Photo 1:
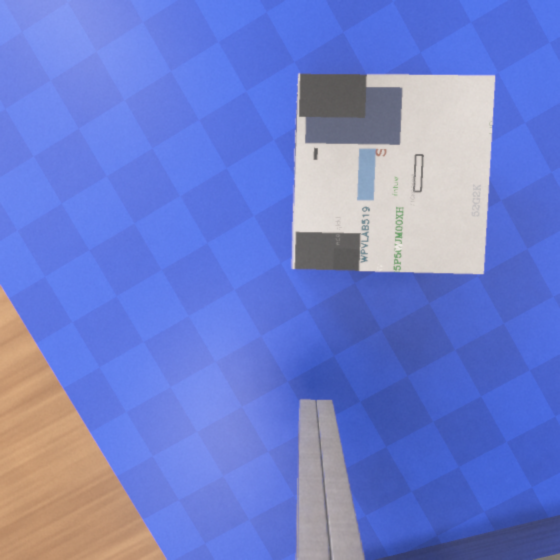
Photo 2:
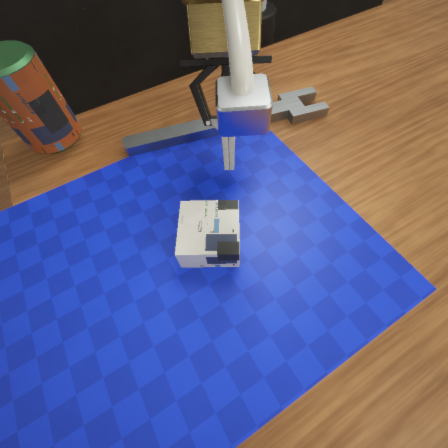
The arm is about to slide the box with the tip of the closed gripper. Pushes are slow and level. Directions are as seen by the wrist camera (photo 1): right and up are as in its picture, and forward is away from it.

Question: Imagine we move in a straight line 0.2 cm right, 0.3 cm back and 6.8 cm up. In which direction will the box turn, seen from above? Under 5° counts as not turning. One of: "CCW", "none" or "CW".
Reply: CW
